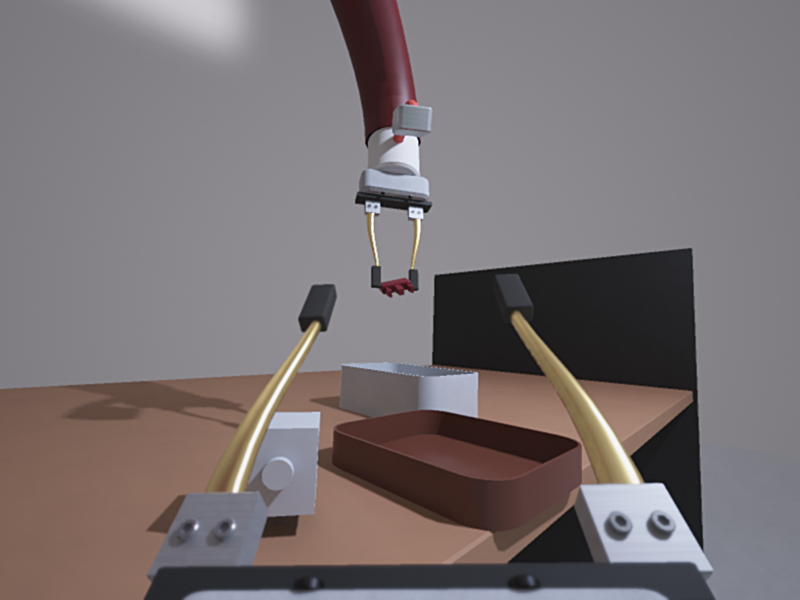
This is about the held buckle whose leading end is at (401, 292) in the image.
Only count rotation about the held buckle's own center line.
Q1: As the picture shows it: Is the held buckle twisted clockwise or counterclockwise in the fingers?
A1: counterclockwise
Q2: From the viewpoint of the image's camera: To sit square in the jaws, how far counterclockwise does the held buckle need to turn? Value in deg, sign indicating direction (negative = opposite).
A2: -16
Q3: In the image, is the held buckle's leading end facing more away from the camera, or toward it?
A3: toward
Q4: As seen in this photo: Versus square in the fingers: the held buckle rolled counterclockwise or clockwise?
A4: counterclockwise
